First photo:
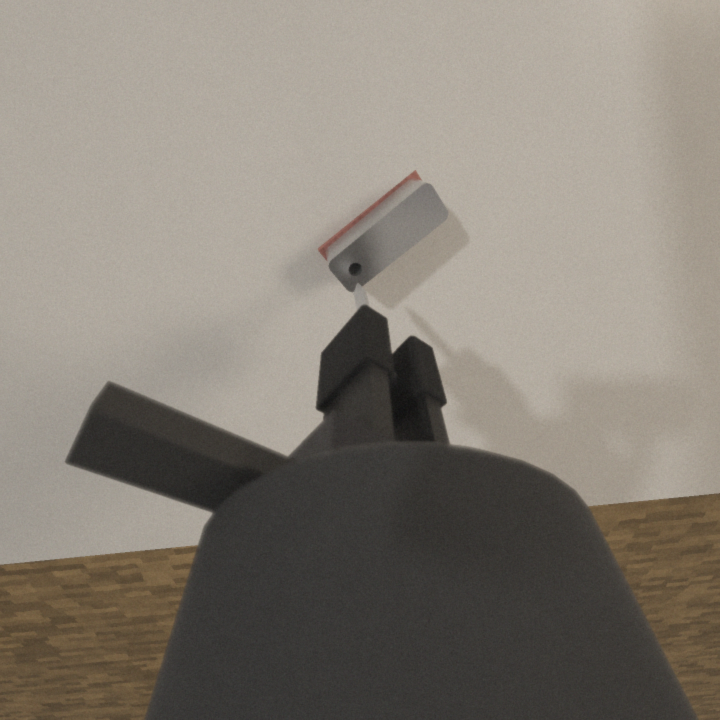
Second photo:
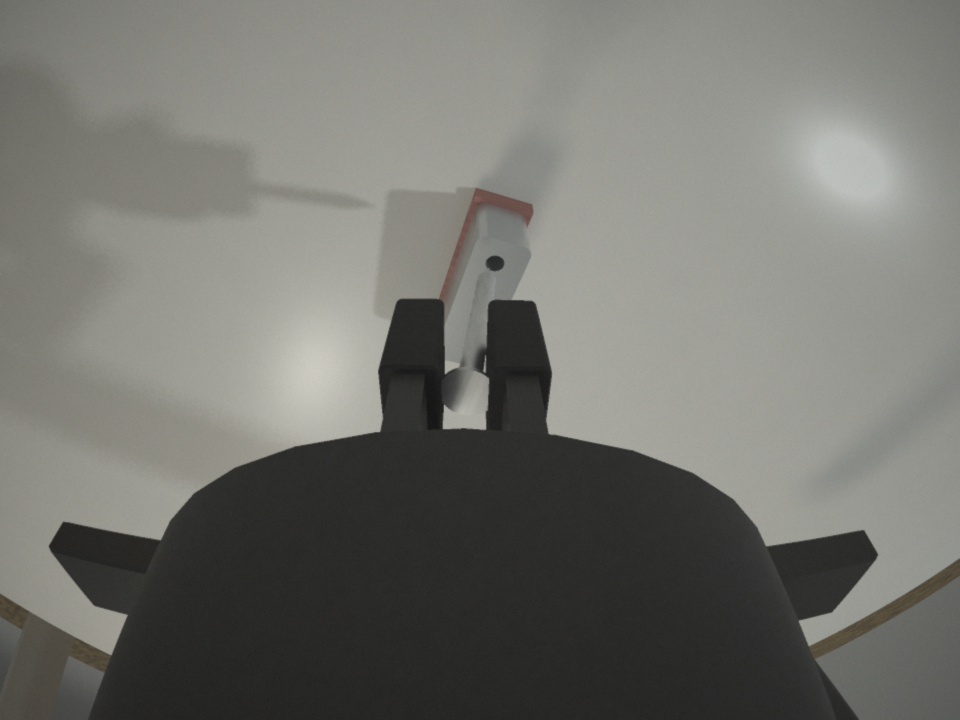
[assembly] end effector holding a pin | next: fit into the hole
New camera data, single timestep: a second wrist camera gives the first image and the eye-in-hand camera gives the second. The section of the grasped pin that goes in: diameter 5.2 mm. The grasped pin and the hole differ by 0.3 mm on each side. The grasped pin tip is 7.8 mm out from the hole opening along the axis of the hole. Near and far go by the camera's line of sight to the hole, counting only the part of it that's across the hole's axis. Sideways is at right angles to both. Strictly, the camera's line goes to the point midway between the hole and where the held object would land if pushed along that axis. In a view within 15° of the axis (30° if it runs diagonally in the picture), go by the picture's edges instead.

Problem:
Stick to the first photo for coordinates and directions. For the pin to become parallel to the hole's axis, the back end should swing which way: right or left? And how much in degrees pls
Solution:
right, 5 degrees
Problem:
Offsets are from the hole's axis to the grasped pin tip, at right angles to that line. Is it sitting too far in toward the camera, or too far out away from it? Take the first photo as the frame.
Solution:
Too far out away from it
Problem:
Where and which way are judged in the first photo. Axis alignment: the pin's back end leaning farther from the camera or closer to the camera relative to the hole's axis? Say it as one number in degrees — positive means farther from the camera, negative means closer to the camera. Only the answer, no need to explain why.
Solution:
+10
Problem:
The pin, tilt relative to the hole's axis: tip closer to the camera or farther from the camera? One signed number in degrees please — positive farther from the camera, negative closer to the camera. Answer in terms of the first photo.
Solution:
-10
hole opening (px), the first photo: (355, 269)
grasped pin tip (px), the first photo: (357, 283)
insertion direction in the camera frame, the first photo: [-0.13, -0.48, 0.87]
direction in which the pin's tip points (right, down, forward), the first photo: [-0.11, -0.65, 0.76]
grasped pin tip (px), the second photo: (488, 269)
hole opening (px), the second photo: (495, 263)
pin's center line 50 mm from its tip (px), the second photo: (472, 365)
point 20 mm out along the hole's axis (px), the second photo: (497, 302)
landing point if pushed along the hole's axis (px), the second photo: (487, 255)
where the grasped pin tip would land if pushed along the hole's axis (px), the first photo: (355, 278)
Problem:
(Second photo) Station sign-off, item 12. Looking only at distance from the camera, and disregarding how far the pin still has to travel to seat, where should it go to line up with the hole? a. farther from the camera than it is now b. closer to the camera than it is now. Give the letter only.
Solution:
a
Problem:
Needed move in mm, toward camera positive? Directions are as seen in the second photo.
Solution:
-3.2 mm
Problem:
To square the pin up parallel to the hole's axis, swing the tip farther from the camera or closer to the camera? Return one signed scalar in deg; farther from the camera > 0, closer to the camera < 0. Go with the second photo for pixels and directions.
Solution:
-10
